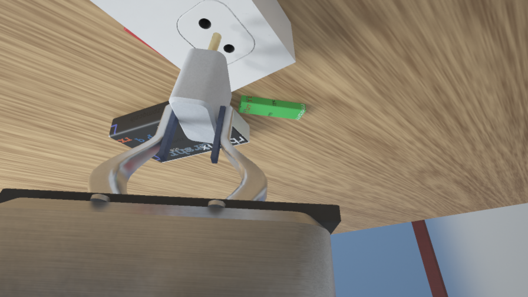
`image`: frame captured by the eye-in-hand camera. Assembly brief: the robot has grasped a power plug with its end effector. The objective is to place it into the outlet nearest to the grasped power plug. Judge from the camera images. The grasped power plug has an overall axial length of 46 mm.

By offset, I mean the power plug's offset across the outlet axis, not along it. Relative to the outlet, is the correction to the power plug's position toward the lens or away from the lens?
Toward the lens

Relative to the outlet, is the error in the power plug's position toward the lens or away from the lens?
Away from the lens

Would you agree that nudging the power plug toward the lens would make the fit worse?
No

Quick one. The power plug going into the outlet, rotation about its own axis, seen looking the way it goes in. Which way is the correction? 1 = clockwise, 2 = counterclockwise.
2

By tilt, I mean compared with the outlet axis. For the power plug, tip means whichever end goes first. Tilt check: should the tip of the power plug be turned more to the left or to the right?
left

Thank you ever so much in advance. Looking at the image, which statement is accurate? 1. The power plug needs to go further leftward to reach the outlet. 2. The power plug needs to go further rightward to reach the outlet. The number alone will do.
1

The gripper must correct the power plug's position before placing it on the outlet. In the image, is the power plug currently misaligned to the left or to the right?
To the right
